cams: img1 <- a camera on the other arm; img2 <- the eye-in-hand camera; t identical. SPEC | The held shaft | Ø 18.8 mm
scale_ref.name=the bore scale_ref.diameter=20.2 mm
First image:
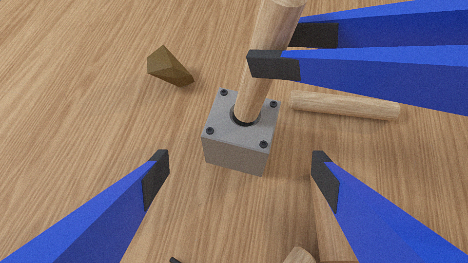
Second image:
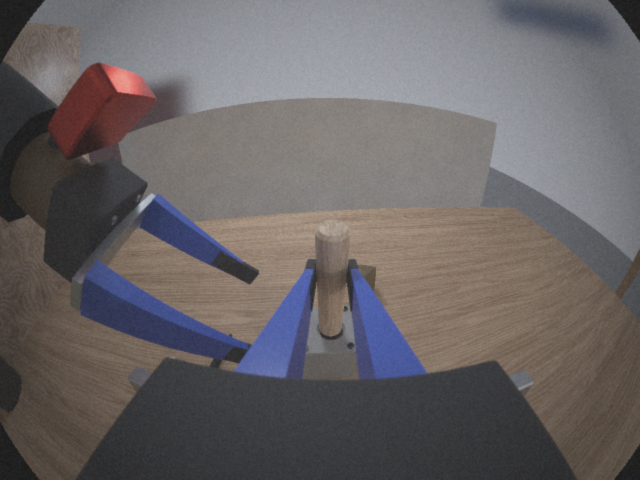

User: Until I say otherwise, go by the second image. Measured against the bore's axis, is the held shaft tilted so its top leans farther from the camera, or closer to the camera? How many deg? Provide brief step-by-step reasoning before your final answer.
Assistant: Tip at (330,327)
50 mm back along its center line: (331,290)
If it were straight, that would be at (330,284)
The difference has a component of 6.1 px closer to the camera
At about 1.01 px/mm, that's 6.1 / 1.01 = 6.0 mm
Its top leans asin(6.0 / 50) = 7° that way, so its tip points farther from the camera
Answer: 7° closer
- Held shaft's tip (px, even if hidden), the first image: (245,112)
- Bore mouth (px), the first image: (245,113)
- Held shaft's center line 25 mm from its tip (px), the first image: (252,93)
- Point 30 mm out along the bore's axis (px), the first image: (247,89)
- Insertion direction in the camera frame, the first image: [-0.02, 0.48, 0.88]
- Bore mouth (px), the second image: (330,328)
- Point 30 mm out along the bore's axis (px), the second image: (331,305)
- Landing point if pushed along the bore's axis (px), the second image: (330,329)
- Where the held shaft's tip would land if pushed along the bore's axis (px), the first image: (245,114)
